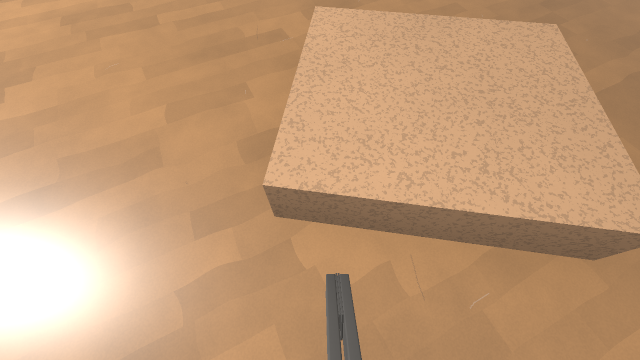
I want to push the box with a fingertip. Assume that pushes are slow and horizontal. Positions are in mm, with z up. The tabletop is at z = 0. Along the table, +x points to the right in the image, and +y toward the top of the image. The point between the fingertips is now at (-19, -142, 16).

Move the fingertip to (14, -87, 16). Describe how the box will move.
It slides along with almost no turn.

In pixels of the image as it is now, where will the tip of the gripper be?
(402, 164)

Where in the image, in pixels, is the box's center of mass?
(429, 110)
